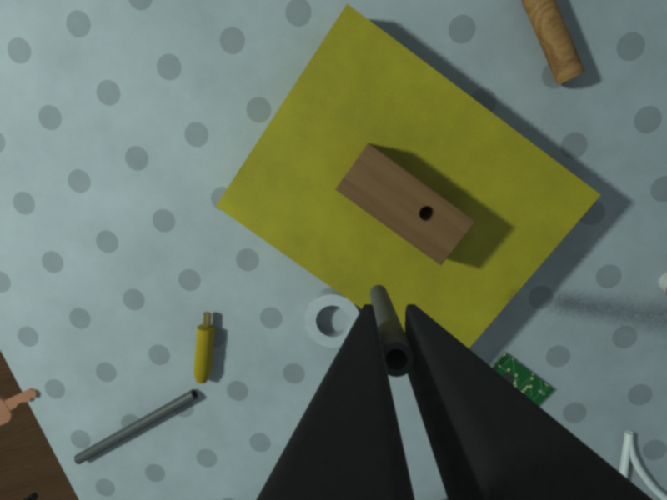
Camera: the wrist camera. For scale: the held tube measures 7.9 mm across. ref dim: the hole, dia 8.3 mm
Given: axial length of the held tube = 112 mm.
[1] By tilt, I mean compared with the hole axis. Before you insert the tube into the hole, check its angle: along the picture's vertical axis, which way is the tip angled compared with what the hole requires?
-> Down
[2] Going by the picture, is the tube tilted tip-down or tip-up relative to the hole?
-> tip-down
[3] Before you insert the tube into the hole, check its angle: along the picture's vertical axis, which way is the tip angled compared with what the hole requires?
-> Down
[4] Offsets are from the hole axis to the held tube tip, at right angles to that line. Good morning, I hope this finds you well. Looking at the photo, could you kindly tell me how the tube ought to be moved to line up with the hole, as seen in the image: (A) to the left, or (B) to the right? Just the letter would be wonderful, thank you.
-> B
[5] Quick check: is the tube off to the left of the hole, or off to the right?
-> It's off to the left.
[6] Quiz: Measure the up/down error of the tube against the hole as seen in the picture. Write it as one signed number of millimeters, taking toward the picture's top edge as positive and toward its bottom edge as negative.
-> -30.1 mm
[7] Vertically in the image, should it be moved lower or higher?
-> Higher
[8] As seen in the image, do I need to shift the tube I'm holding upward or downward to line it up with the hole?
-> upward
